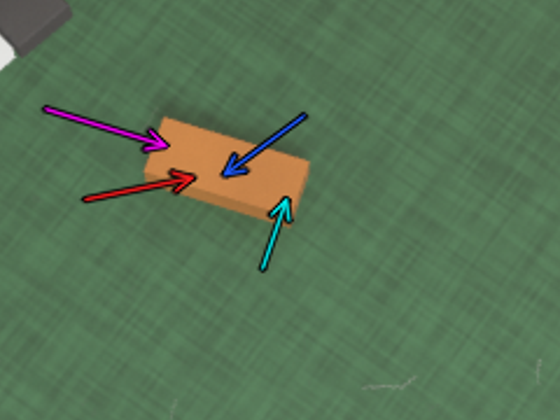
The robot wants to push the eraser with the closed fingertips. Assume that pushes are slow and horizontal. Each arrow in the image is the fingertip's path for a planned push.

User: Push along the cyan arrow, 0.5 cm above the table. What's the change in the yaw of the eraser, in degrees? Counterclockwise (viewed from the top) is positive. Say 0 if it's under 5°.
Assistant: 30
